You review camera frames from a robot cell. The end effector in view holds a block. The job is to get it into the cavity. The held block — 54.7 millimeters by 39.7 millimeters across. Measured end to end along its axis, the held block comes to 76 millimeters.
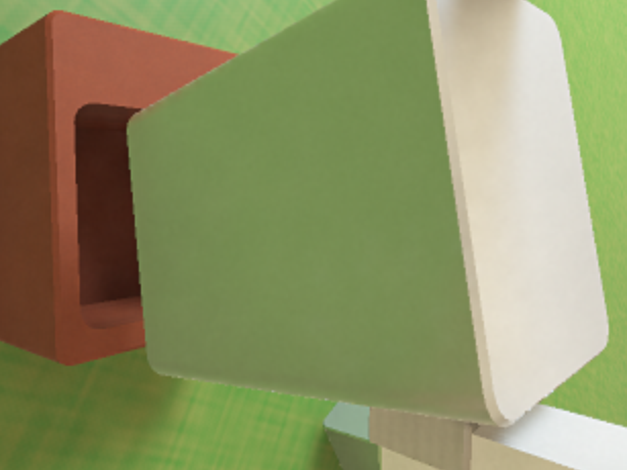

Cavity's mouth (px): x=157, y=213
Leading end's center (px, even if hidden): x=221, y=234
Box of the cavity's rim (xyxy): [73, 100, 224, 333]
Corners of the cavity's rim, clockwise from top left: x=73, y=100, x=217, y=118, x=224, y=302, x=81, y=333
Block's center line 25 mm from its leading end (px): x=291, y=221
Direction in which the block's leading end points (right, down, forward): [-0.75, 0.15, 0.65]
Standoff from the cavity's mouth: 30.1 mm
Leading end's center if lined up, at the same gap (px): x=226, y=210
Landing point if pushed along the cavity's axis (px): x=152, y=234

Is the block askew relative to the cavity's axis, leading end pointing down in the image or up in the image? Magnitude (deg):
6.2° down

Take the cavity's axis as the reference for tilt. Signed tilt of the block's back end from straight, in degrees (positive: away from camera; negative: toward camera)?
-3.3°

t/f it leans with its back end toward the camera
true

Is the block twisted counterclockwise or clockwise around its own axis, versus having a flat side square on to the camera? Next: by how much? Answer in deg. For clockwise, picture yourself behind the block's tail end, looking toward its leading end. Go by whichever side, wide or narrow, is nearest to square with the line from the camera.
4.8° clockwise

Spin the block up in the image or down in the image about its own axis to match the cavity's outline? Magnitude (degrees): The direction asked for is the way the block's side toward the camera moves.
0.0°

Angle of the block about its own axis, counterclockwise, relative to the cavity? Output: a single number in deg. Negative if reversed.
0.0

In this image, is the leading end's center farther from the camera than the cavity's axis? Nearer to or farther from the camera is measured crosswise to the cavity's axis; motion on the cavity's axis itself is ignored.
No

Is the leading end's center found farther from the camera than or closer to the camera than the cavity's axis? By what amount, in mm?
1.4 mm closer
